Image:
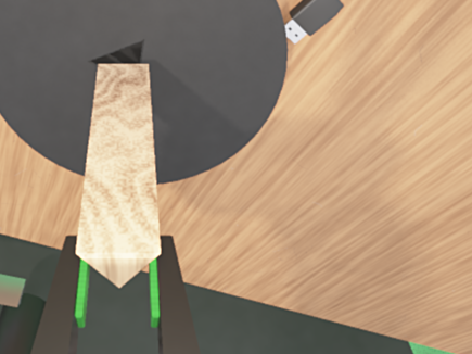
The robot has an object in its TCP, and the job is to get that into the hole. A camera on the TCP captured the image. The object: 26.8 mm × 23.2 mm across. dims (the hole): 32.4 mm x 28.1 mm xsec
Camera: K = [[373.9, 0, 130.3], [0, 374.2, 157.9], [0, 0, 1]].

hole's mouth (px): (123, 66)
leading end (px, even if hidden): (123, 75)
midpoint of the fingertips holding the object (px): (119, 240)
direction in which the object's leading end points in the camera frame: [0.00, -0.70, 0.71]
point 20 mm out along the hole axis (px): (119, 85)
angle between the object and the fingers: 0.0°
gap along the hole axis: 11.0 mm
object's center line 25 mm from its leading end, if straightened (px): (118, 101)
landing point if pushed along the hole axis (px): (125, 65)
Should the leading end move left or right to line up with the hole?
left
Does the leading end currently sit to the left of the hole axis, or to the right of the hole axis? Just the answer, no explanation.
right
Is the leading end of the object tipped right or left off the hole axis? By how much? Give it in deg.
left, 4.6°
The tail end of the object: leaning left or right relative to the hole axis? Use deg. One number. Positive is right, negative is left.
+4.6
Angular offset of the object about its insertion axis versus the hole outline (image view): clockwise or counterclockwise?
clockwise
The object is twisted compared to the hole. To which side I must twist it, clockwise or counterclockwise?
Counterclockwise
